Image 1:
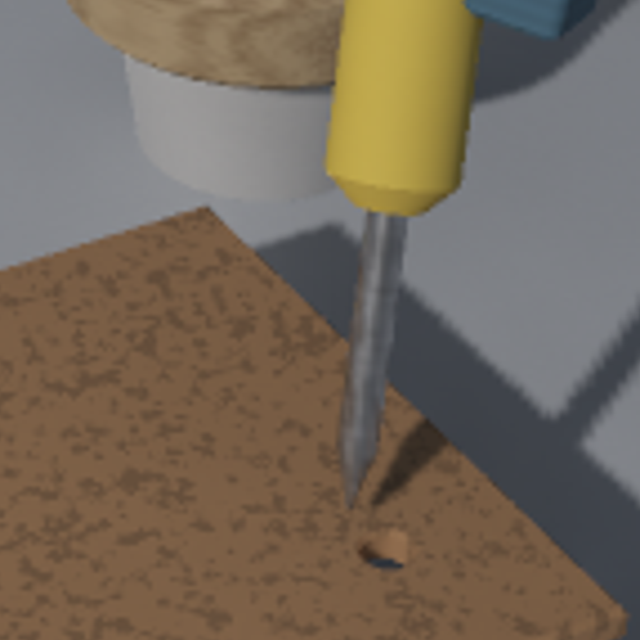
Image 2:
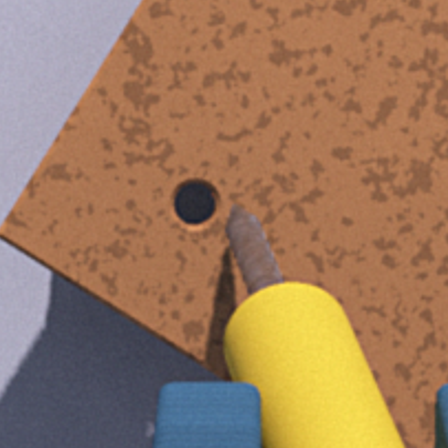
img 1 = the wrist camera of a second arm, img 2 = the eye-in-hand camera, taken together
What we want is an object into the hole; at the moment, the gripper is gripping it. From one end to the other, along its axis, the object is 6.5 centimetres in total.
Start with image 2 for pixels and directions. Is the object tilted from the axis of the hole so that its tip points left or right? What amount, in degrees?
Left, 5°
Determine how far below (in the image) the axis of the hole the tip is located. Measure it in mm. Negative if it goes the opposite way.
+0.1
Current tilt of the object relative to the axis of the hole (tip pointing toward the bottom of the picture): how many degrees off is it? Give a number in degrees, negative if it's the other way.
-24
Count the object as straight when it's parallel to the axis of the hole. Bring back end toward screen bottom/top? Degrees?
Toward screen top, 24°
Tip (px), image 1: (349, 508)
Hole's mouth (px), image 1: (387, 549)
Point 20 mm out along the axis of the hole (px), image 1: (405, 296)
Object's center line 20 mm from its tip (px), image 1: (388, 204)
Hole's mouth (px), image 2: (195, 204)
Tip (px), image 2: (234, 206)
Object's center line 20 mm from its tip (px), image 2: (282, 328)
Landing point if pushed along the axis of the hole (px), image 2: (232, 205)
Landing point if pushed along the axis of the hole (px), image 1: (347, 533)
